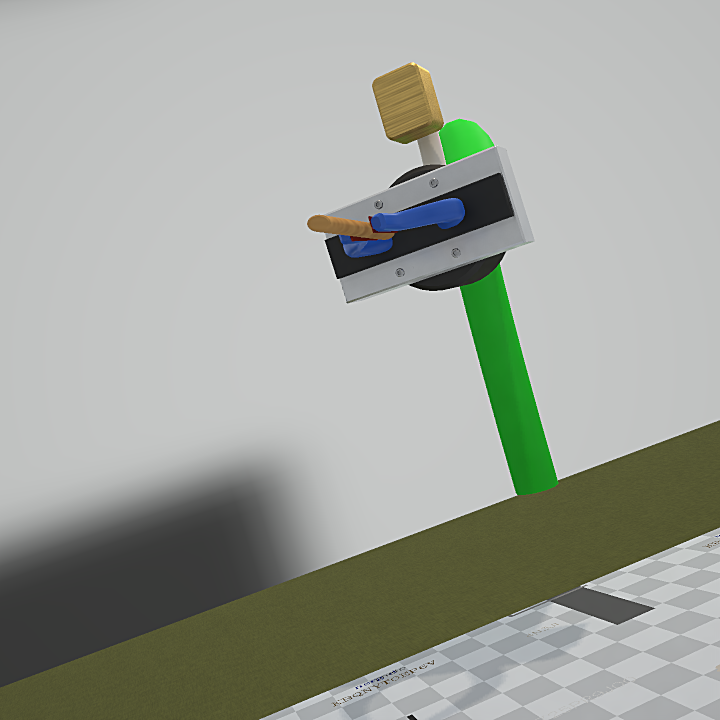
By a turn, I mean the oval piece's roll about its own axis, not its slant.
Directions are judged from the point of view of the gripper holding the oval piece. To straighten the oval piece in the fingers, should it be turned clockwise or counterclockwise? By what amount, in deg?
19° clockwise
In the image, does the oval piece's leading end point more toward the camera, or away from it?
Toward
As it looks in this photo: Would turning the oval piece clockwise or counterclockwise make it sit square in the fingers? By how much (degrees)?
19° counterclockwise
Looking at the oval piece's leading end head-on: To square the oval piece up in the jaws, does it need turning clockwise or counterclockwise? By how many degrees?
19° counterclockwise
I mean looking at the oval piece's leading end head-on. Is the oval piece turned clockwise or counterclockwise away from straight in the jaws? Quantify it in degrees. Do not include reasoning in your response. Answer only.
19° clockwise
